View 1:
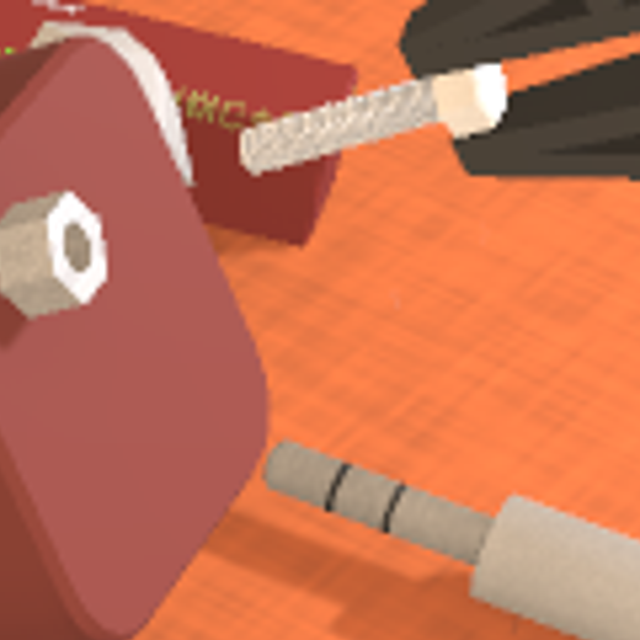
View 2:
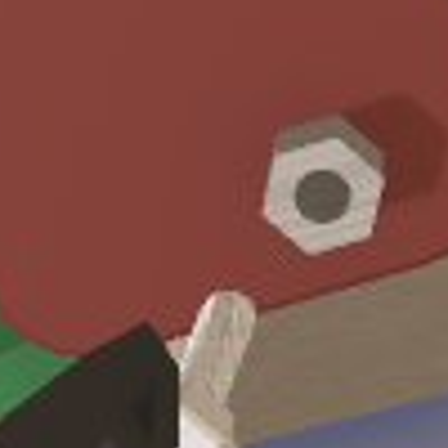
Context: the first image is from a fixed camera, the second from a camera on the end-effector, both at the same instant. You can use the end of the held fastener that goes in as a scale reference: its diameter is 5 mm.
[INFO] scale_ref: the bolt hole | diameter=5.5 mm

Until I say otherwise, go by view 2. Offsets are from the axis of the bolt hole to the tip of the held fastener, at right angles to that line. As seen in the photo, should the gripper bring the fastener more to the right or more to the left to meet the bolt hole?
It should bring it more to the right.
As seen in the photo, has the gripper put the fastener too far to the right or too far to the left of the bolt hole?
It has put it too far to the left.
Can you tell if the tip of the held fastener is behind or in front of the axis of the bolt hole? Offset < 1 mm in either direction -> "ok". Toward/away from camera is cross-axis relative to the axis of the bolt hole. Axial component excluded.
behind
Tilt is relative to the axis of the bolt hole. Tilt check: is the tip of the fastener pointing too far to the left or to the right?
right
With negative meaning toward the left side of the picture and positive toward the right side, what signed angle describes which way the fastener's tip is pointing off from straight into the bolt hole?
+5.9°
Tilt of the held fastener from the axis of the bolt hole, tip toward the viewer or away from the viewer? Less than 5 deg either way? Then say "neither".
neither
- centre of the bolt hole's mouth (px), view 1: [77, 247]
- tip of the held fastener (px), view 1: [248, 152]
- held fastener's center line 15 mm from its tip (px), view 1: [379, 114]
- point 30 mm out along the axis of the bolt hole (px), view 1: [320, 184]
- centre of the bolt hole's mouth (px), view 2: [322, 196]
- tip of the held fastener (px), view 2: [229, 314]
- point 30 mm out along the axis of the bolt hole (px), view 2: [314, 317]
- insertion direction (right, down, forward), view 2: [0.00, -0.44, 0.90]
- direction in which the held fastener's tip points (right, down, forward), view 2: [0.10, -0.45, 0.89]
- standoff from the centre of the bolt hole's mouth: 18.5 mm
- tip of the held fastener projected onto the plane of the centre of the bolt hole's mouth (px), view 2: [241, 241]
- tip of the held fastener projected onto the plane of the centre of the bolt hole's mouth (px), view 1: [102, 191]
